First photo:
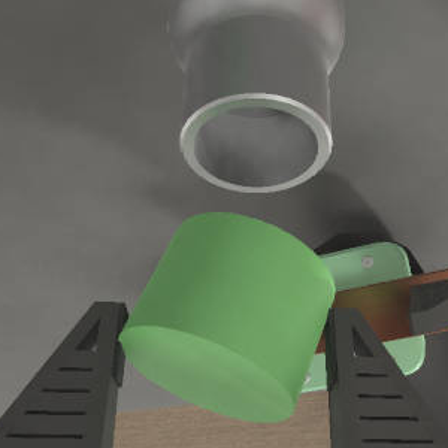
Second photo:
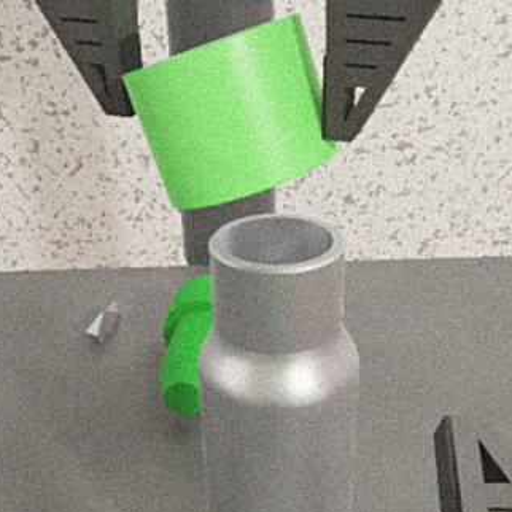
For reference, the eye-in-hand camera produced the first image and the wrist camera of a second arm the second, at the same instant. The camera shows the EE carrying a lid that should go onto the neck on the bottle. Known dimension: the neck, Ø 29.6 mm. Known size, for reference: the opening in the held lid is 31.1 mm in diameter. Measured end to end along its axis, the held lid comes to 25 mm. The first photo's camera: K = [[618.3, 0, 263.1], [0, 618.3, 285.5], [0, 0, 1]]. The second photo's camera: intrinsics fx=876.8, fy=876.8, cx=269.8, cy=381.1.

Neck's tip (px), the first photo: [255, 150]
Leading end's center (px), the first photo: [253, 268]
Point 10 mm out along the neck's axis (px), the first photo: [255, 193]
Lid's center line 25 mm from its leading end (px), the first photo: [204, 378]
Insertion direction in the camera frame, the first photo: [0.00, -0.90, 0.45]
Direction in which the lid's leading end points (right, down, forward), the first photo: [0.34, -0.80, 0.49]
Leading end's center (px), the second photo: [254, 176]
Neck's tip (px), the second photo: [277, 239]
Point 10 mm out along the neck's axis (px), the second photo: [277, 196]
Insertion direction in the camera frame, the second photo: [0.01, 0.83, 0.56]
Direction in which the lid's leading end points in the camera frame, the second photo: [0.32, 0.87, 0.38]
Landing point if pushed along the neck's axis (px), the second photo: [256, 266]
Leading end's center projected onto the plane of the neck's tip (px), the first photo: [254, 190]
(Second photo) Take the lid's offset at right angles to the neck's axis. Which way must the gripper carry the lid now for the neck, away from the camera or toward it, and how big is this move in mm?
Away from the camera, 12.4 mm.
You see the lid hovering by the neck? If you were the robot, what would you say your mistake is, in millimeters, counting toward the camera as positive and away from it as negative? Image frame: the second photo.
+12.4 mm
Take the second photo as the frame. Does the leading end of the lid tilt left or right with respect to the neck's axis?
Right
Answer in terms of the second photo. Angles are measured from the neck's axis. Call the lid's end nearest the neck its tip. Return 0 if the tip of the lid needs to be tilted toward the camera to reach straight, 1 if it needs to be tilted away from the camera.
1
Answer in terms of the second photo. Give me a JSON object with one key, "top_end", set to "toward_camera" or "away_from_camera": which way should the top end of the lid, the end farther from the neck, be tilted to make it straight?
{"top_end": "toward_camera"}
